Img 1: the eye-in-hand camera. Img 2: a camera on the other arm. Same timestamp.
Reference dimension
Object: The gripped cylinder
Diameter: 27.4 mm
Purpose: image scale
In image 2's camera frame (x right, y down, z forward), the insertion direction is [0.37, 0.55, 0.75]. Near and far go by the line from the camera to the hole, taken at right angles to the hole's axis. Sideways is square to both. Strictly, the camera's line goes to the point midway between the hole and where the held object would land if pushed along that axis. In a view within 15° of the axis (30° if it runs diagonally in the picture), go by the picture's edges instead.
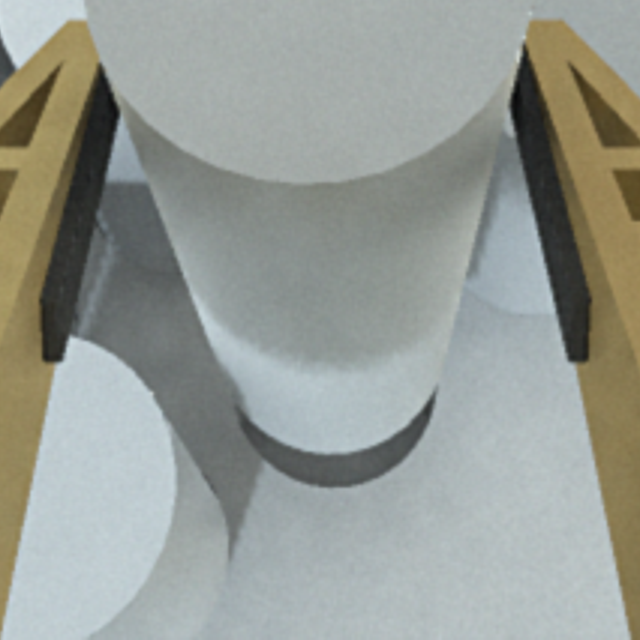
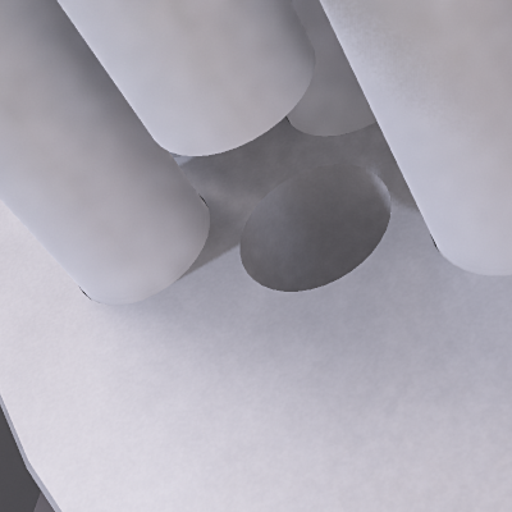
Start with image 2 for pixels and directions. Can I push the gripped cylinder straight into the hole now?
Yes. It's lined up and straight, so slide it straight in.
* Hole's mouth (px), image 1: (333, 375)
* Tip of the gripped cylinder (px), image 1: (331, 328)
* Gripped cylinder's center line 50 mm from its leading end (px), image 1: (324, 218)
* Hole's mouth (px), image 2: (313, 225)
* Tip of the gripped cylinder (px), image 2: (230, 87)
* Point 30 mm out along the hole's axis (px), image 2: (238, 99)
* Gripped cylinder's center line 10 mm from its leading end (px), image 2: (199, 35)
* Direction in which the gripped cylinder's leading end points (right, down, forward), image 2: [0.36, 0.55, 0.75]
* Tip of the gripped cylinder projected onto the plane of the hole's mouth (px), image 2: (313, 226)
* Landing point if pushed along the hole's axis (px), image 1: (333, 376)
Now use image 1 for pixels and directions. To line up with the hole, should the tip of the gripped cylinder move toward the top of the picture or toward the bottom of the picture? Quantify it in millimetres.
Up, 0.1 mm
